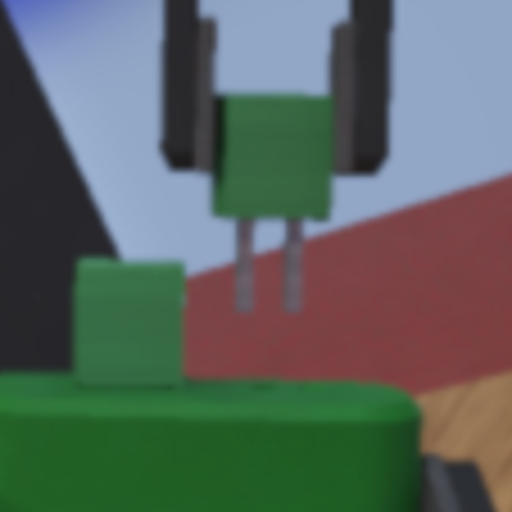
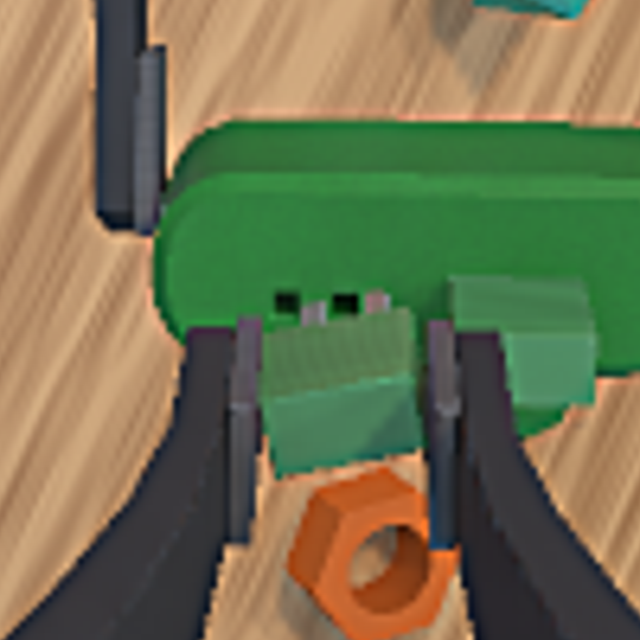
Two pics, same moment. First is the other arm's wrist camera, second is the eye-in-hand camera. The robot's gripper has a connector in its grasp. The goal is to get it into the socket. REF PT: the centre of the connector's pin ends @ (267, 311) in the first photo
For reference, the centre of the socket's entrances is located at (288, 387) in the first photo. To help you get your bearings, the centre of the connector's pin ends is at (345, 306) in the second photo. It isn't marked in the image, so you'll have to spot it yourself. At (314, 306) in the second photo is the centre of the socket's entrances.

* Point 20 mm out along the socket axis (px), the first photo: (293, 196)
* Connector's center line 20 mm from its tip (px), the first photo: (272, 115)
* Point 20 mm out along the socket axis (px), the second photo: (308, 408)
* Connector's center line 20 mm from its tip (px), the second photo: (343, 414)
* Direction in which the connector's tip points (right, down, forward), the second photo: [-0.02, -0.27, 0.96]
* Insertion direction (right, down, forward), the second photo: [-0.02, -0.27, 0.96]
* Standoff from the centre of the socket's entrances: 8.4 mm
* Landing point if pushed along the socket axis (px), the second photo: (346, 267)
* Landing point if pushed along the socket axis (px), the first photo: (265, 392)
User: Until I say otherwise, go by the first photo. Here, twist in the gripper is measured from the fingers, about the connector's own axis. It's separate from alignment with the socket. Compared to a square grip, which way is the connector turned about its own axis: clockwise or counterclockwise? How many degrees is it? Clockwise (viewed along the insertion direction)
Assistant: Counterclockwise, 13°
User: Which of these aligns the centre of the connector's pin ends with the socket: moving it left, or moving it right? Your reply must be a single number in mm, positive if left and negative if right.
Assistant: -2.4
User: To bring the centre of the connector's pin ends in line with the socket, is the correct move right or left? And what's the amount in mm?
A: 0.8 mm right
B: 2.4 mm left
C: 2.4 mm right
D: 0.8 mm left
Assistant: C
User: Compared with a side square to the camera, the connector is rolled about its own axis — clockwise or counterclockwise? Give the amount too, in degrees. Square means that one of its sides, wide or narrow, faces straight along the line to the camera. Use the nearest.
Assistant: Hard to tell from this view: somewhere between 10° counterclockwise and 43° counterclockwise. I'd look again from closer, or from another side.
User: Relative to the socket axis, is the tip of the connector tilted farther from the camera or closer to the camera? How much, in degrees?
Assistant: 0°
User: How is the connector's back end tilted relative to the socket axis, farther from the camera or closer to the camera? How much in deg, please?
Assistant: 0°
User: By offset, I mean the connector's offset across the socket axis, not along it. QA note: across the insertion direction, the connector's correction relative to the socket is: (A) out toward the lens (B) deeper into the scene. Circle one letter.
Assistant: B
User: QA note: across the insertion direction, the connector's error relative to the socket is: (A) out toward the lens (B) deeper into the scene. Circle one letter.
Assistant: A
